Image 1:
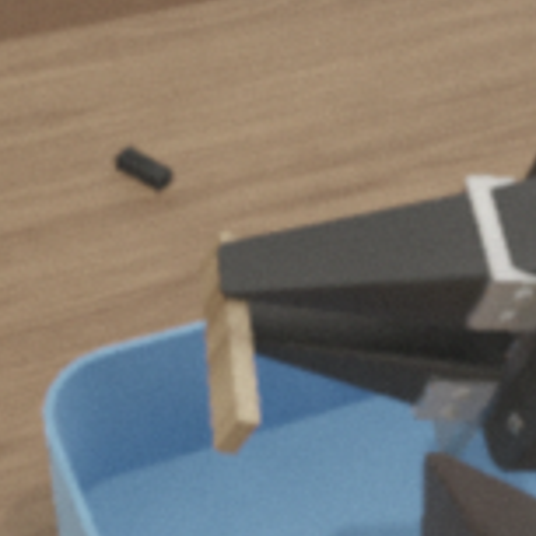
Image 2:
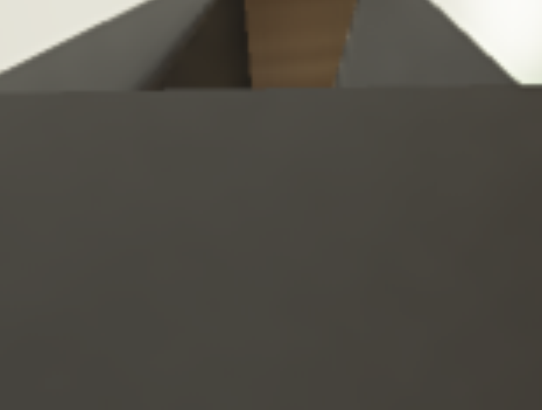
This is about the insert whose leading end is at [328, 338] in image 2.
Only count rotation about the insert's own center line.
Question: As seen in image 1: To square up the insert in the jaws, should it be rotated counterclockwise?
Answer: Yes
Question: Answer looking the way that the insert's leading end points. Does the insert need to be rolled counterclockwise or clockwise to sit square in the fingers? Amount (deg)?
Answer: Clockwise, 12 degrees
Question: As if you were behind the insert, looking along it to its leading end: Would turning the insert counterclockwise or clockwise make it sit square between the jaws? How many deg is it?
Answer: Clockwise, 12 degrees
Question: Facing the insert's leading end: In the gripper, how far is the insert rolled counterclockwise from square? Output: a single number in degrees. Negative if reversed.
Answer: -12
